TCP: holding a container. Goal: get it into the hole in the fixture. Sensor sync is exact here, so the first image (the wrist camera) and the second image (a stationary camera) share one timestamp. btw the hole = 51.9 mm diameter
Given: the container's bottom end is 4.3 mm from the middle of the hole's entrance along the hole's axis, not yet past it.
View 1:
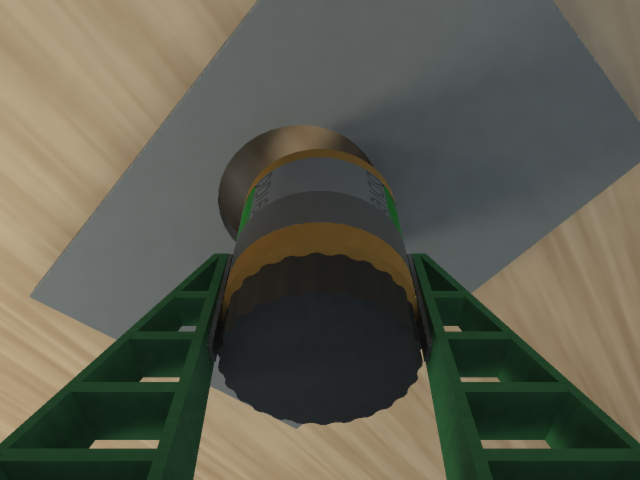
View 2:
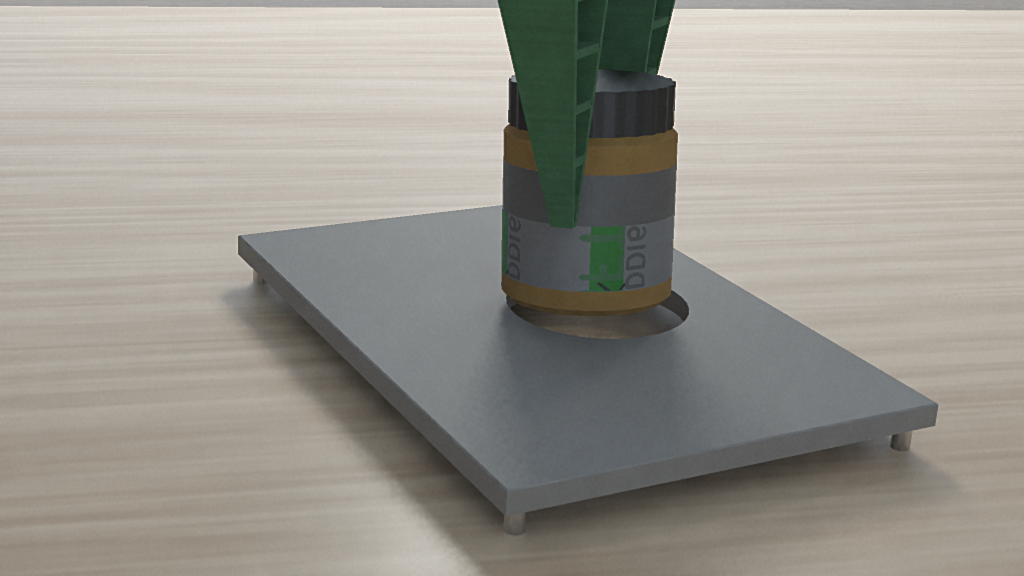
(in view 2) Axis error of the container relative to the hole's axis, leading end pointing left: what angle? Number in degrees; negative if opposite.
-2
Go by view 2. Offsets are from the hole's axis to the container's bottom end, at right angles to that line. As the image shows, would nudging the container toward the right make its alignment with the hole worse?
No
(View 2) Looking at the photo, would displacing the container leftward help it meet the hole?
No
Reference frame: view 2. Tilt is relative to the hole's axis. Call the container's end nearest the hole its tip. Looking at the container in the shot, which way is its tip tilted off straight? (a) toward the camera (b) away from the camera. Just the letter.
a
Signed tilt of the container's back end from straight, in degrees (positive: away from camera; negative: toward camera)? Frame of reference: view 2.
+6°
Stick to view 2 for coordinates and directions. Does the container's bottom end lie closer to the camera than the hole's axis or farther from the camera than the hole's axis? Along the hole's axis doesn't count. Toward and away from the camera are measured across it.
closer
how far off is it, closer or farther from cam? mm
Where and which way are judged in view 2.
closer, 5 mm
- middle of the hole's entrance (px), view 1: (300, 202)
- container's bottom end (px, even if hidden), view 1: (319, 213)
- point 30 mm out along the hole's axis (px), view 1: (306, 256)
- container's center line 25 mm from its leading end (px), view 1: (319, 264)
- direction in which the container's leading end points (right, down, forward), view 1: [0.00, -0.60, 0.80]
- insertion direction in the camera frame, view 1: [-0.09, -0.54, 0.83]
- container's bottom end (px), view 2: (585, 294)
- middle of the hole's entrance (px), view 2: (597, 303)
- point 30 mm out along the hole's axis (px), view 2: (605, 202)
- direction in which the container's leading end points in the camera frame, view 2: [-0.02, 0.97, 0.26]
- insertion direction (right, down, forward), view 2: [-0.05, 0.93, 0.36]
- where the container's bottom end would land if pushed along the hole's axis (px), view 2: (584, 309)
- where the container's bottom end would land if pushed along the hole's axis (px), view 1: (318, 207)
